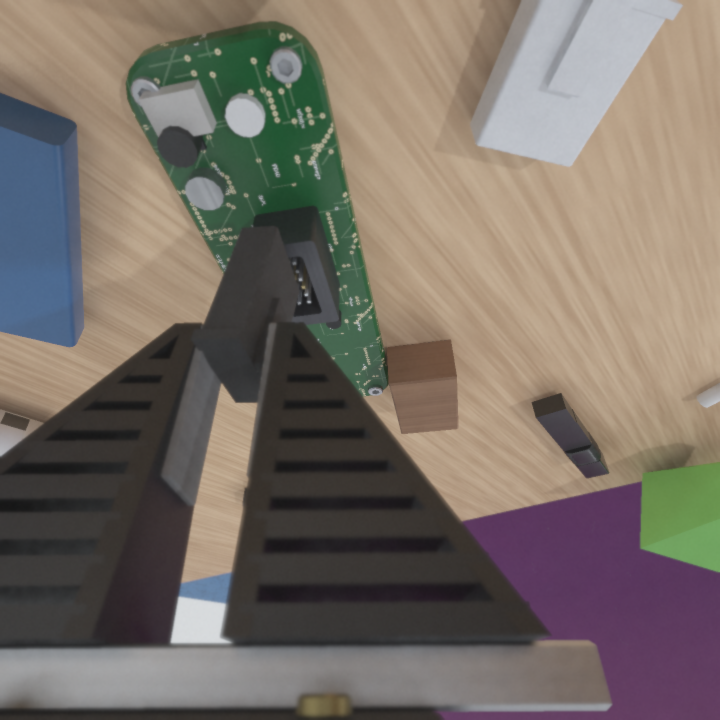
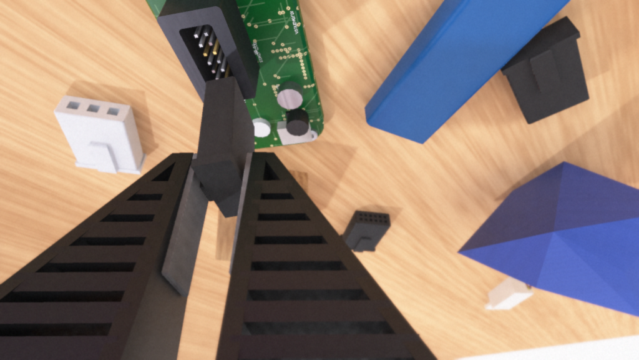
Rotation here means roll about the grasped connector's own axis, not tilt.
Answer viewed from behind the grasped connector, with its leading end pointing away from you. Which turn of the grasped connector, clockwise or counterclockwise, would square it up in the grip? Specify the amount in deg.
Clockwise, 8 degrees
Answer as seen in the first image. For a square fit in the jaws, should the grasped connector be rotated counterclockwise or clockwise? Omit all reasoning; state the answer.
Clockwise
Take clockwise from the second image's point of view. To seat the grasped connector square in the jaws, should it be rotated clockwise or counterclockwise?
Clockwise
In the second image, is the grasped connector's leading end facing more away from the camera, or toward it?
Away
